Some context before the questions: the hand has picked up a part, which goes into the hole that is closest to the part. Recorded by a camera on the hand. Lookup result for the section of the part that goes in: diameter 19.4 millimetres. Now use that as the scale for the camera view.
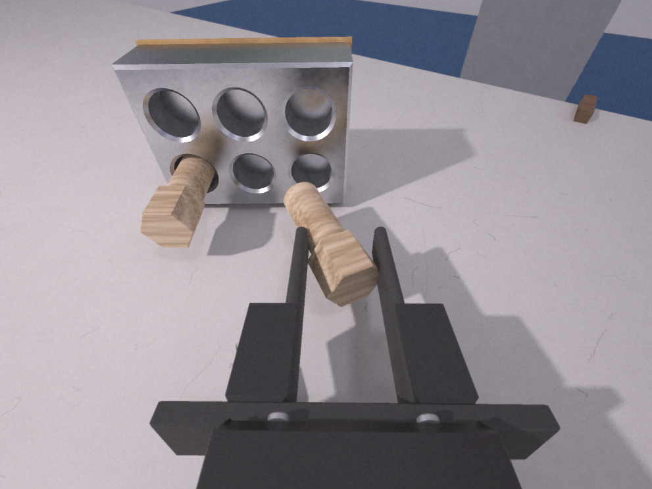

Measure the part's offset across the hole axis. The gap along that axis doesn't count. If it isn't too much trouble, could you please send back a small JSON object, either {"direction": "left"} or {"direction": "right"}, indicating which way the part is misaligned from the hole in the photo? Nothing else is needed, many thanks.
{"direction": "left"}
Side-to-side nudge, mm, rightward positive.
6 mm
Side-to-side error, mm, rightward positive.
-6 mm
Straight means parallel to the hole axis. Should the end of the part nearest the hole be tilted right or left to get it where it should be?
right
